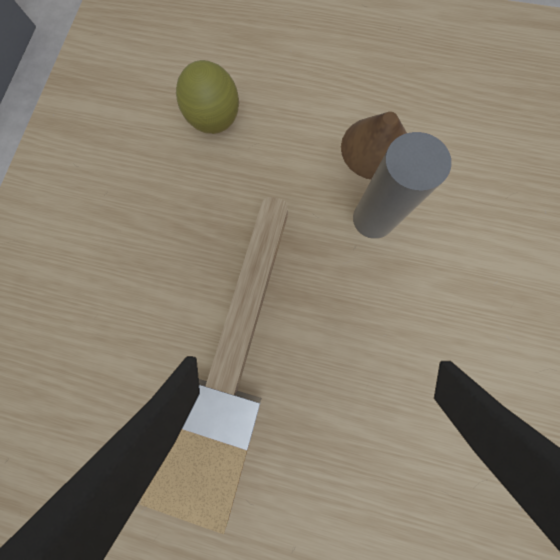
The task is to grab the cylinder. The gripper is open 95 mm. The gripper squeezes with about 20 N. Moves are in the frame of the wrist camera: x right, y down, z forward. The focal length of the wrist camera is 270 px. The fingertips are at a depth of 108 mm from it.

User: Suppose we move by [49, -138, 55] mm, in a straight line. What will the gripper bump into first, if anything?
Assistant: Nothing

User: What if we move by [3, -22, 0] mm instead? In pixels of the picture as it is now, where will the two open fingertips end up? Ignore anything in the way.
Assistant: [206, 321] and [445, 323]
